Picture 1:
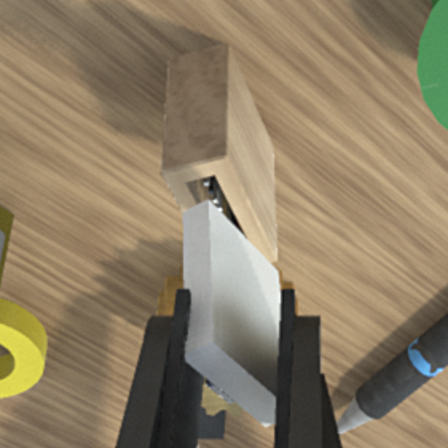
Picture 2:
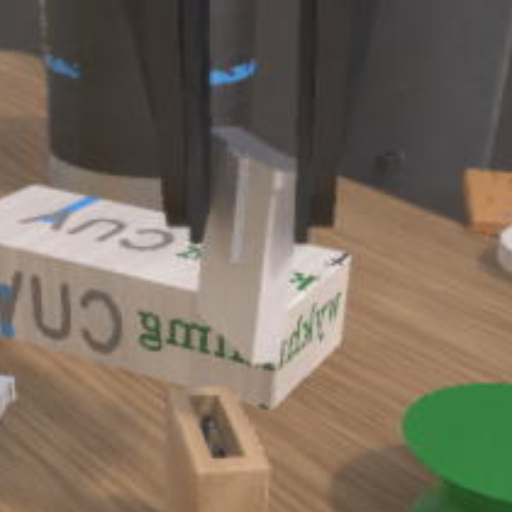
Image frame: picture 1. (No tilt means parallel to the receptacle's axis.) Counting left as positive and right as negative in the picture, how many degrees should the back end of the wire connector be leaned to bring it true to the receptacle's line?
2°
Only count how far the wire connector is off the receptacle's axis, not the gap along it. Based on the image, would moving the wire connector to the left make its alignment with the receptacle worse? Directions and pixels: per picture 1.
No
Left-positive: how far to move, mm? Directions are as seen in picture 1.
1.7 mm
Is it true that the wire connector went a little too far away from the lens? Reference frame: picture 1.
No
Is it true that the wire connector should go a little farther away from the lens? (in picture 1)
Yes
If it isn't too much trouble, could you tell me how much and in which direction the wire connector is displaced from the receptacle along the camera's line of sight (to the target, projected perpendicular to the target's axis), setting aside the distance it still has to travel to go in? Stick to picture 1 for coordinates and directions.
6.9 mm toward the camera
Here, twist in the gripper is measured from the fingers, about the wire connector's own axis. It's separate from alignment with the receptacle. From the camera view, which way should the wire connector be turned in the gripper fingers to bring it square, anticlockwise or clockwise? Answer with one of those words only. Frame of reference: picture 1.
clockwise
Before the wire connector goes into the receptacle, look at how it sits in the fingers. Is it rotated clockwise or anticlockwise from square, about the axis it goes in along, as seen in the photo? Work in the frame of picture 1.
It's rotated anticlockwise from square.
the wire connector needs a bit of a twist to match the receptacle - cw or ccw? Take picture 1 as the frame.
cw
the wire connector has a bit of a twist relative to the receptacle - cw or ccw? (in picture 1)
ccw
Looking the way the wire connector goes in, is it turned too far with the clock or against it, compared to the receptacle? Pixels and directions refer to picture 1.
Against it
